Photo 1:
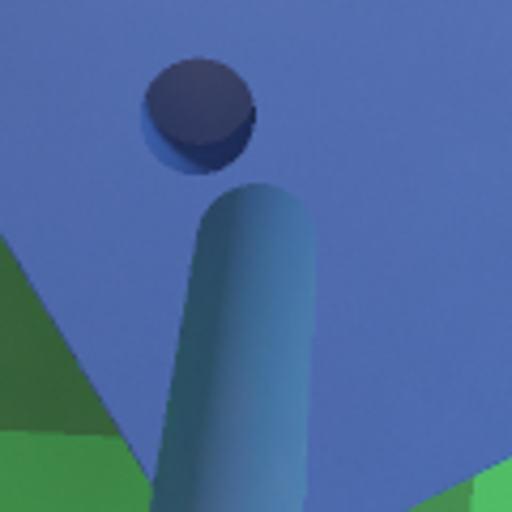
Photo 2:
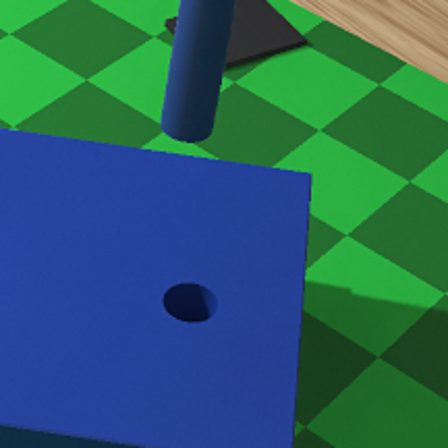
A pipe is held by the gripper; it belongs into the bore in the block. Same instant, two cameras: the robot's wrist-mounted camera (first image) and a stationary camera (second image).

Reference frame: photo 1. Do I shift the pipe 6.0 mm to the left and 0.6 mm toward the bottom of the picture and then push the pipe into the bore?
Yes. It's already straight, so go ahead.
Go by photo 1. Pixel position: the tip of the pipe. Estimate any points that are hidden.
(256, 243)
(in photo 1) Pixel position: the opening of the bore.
(197, 117)
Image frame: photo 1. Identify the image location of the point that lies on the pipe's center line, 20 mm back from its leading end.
(246, 328)
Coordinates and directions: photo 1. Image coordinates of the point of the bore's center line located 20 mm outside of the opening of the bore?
(191, 173)
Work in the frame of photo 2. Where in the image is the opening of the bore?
(190, 302)
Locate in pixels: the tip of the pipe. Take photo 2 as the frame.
(186, 125)
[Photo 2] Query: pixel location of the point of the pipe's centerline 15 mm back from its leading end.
(197, 62)
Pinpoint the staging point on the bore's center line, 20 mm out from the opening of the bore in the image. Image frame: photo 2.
(200, 228)
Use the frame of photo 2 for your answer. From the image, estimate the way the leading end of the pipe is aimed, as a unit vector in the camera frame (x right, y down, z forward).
[-0.13, 0.80, 0.59]
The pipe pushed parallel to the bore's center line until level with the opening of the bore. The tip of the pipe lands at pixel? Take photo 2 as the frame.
(165, 289)
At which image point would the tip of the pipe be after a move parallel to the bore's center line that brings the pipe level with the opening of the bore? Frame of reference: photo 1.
(260, 112)
